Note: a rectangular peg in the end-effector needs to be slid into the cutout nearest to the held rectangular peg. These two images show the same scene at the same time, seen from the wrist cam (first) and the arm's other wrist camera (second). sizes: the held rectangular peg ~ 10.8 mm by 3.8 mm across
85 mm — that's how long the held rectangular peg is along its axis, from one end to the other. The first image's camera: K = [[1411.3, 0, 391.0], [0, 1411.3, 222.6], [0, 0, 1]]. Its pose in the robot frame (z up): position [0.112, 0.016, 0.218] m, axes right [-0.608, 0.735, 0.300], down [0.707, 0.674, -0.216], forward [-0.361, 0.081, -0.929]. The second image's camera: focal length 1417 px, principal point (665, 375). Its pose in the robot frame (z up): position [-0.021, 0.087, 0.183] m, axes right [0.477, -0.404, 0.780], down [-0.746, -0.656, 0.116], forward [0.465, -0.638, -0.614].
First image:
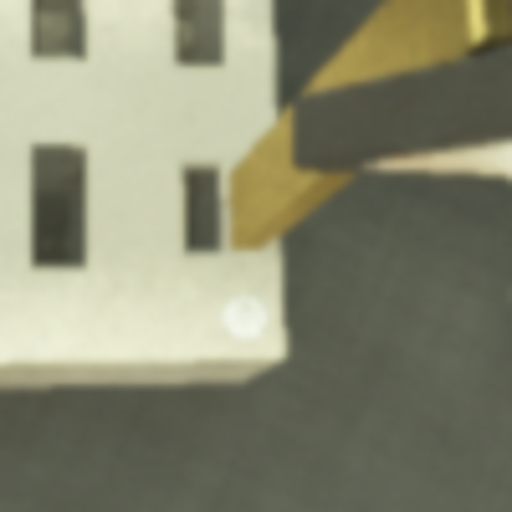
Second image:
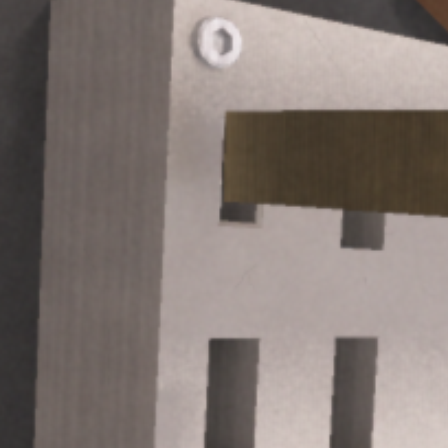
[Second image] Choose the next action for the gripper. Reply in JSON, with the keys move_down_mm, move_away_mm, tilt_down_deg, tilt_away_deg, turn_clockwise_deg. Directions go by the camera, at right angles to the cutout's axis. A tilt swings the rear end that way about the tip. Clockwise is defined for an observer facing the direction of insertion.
{"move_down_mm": 2.0, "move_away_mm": 4.3, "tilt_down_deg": 0, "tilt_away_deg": 2, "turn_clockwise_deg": 2}
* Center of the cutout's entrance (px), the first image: (203, 208)
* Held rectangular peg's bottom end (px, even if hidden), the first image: (242, 214)
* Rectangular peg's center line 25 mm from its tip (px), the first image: (291, 167)
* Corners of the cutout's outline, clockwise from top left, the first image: (183, 165), (221, 166), (223, 252), (185, 252)
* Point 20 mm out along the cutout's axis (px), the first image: (231, 172)
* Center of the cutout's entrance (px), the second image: (243, 173)
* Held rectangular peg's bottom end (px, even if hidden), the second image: (235, 157)
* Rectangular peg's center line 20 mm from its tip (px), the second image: (335, 160)
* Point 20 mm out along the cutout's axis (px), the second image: (345, 178)
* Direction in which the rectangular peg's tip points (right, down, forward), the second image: [-0.76, -0.12, 0.64]
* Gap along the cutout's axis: 4.7 mm
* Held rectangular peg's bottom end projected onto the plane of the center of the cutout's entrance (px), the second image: (213, 156)
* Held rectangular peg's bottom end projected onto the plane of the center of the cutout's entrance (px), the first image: (235, 221)

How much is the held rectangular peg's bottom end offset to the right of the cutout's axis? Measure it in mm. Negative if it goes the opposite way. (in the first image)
+4.5

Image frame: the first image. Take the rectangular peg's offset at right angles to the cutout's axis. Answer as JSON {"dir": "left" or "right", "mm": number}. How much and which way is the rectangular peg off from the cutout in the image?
{"dir": "right", "mm": 4.5}
